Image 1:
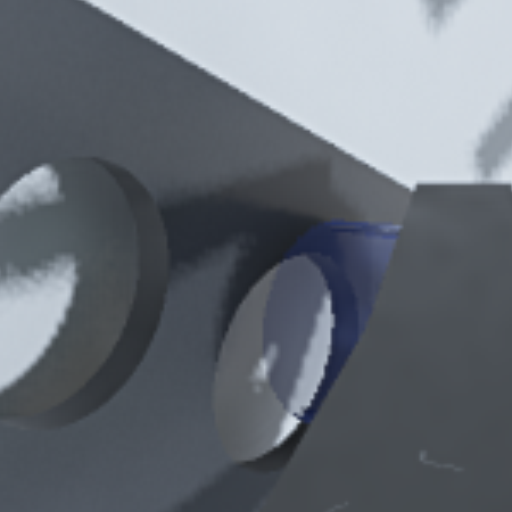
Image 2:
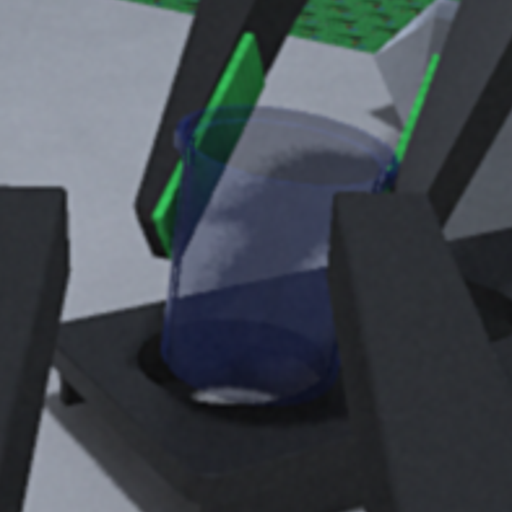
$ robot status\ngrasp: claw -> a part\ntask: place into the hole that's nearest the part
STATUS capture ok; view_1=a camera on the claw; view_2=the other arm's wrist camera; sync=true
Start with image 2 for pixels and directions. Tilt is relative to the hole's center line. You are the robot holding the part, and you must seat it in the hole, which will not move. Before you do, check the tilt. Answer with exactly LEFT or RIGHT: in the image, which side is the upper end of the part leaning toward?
RIGHT
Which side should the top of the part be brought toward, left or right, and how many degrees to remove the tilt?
Left, 7°
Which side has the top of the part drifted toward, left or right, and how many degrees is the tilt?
Right, 7°
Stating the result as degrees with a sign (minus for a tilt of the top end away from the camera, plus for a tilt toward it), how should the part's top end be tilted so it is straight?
-3°
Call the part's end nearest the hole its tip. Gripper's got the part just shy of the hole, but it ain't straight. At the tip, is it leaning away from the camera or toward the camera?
Away
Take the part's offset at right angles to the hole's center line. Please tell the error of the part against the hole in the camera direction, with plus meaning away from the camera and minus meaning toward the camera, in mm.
-7 mm
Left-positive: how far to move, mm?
3 mm
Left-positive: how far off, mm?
-3 mm
